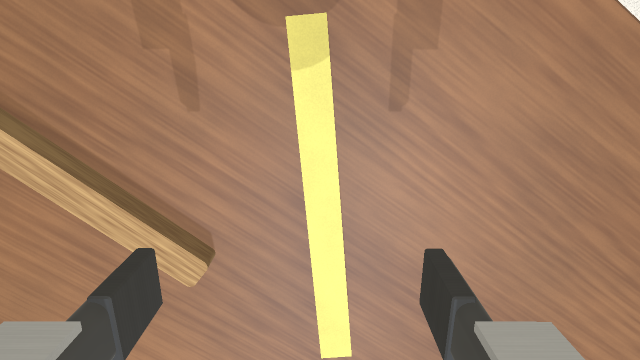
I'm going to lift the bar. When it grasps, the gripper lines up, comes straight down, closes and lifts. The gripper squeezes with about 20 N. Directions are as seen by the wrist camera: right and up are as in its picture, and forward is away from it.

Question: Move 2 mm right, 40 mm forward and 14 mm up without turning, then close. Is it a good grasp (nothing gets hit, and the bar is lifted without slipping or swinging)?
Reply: No

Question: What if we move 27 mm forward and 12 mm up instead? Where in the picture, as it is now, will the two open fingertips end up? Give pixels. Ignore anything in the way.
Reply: (187, 230) and (403, 230)

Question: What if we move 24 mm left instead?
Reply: (89, 276) and (351, 276)
